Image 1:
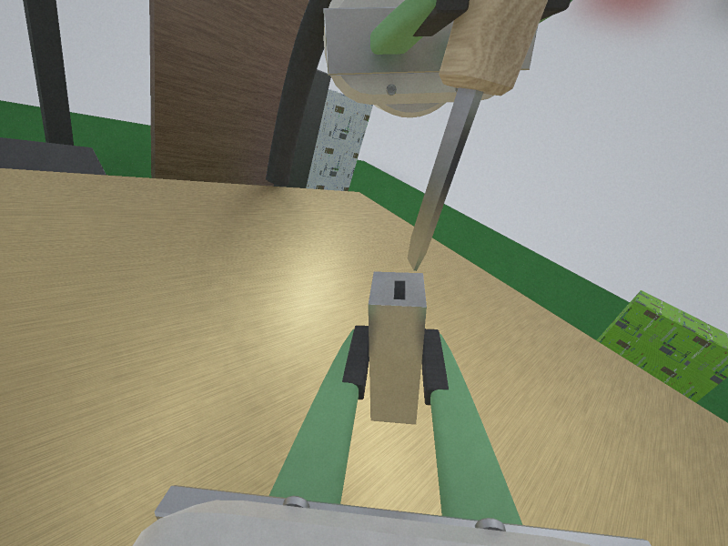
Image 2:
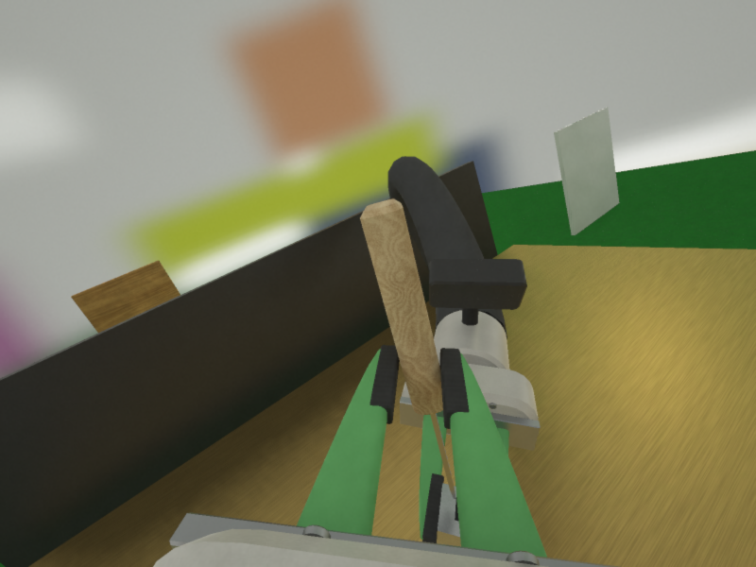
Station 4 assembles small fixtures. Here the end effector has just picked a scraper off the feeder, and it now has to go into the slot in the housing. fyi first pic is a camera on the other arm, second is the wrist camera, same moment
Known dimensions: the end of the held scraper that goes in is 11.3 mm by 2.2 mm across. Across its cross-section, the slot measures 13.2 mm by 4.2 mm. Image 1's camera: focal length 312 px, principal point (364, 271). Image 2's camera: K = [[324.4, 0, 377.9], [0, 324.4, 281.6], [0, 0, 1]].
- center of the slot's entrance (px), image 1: (399, 289)
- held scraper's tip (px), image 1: (411, 264)
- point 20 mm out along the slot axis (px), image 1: (401, 241)
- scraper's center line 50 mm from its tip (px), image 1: (462, 113)
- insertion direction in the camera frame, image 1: [0.02, 0.87, 0.49]
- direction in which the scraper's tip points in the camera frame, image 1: [-0.21, 0.84, 0.50]
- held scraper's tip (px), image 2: (452, 490)
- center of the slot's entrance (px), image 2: (459, 507)
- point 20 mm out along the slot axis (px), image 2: (462, 479)
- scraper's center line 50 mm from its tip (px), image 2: (431, 408)
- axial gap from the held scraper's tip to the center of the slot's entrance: 10.9 mm
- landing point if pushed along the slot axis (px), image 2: (451, 505)
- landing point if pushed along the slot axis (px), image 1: (410, 290)
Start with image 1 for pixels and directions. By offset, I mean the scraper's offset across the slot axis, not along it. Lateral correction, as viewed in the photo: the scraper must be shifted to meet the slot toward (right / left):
Left
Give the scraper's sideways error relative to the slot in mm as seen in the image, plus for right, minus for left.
+4.0 mm
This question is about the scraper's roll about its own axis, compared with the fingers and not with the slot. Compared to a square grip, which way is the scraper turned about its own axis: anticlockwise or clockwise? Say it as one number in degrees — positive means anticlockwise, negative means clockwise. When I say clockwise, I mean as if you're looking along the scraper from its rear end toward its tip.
7
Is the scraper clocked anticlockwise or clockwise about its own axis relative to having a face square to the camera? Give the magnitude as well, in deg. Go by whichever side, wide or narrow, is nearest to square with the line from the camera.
anticlockwise, 25°
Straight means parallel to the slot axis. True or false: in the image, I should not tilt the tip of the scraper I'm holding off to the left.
True
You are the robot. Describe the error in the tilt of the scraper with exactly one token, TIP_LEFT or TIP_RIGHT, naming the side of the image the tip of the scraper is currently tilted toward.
TIP_LEFT
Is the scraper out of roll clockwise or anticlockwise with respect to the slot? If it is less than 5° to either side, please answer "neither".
anticlockwise
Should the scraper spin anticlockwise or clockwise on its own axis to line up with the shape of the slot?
clockwise
